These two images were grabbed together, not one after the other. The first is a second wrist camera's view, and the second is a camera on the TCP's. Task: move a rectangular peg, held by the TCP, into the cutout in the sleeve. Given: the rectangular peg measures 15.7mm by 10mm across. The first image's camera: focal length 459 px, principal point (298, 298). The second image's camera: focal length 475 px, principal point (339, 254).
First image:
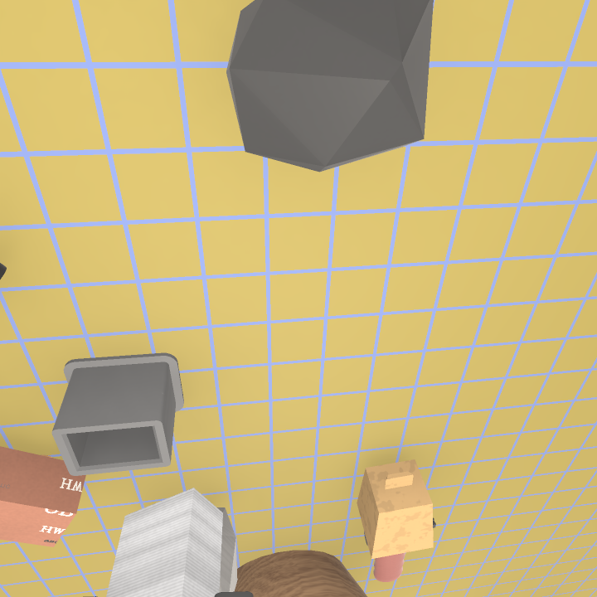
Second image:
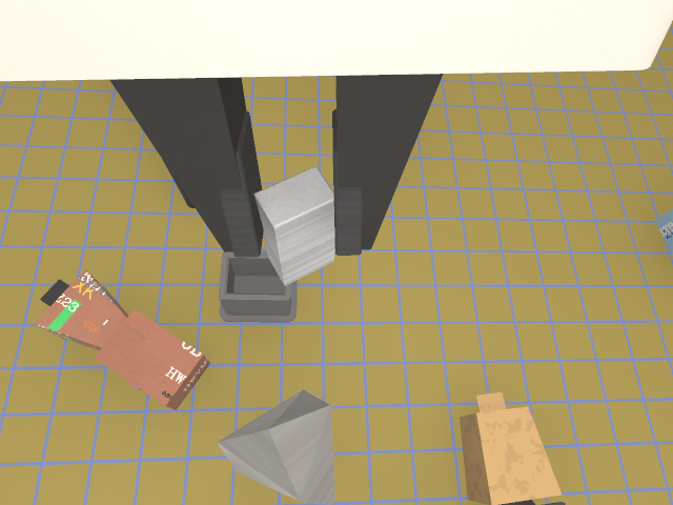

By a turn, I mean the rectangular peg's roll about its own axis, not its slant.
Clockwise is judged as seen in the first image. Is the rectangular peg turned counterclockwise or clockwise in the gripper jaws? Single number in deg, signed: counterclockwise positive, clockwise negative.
29.0
